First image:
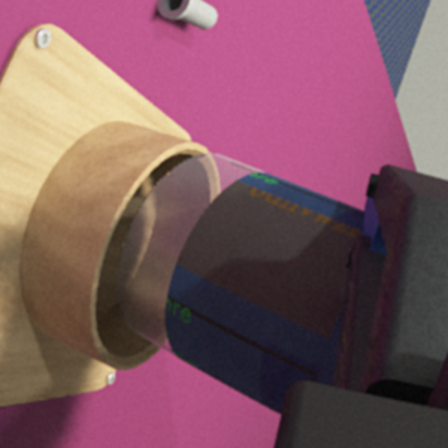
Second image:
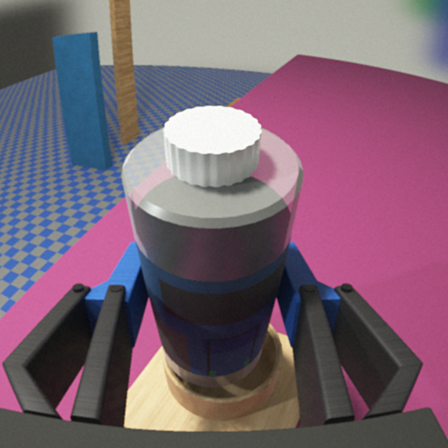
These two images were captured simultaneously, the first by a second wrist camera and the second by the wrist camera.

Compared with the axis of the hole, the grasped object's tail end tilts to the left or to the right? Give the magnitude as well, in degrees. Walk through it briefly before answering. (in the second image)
Leading end at (212, 342)
50 mm back along its center line: (212, 298)
If it were straight, that would be at (212, 286)
The difference has a component of 0.2 px to the right
At about 1.97 px/mm, that's 0.2 / 1.97 = 0.1 mm
Its tail end leans asin(0.1 / 50) = 0° that way
Final answer: 0 degrees
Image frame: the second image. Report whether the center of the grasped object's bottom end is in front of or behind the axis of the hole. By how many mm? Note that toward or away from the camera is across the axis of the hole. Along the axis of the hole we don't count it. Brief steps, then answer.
The second image: leading end at (212, 342), hole at (222, 348)
The first image: leading end at (181, 245), hole at (163, 259)
Let g be the gap along the axis, d the offset away from the second image's camera, and s the offset to the right in the second image
s ≈ -6.2 mm
In the second image it looks 3.7 mm out along the axis: 0.57 g + 0.82 d + 0.02 s = 3.7
In the first image it looks 3.6 mm out along the axis: 0.9 g + 0.38 d + 0.2 s = 3.6
Solving: g = 4.8 mm, d = 1.3 mm
Final answer: 1.3 mm behind
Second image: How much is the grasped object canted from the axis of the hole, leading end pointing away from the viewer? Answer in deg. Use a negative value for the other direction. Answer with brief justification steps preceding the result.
Leading end at (212, 342)
50 mm back along its center line: (212, 298)
If it were straight, that would be at (212, 286)
The difference has a component of 11.5 px toward the viewer
At about 1.42 px/mm, that's 11.5 / 1.42 = 8.1 mm
Its tail end leans asin(8.1 / 50) = 9° that way, so its leading end points away from the viewer
Final answer: +9
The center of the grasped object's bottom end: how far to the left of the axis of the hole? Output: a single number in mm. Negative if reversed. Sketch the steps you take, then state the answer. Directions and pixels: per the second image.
Leading end at (212, 342), hole at (222, 348)
Gap along the axis ≈ 4.8 mm
Pushed straight in, it lands at (212, 346)
Its miss has a component of 9.9 px to the left
Scale that way ≈ 1.6 px/mm
Offset = 9.9 / 1.6 = 6.2 mm
Final answer: +6.2
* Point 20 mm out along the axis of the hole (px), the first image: (218, 281)
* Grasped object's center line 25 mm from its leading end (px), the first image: (246, 276)
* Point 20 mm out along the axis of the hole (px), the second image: (223, 329)
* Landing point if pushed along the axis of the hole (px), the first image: (168, 240)
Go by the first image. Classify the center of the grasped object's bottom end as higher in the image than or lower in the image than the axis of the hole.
Higher
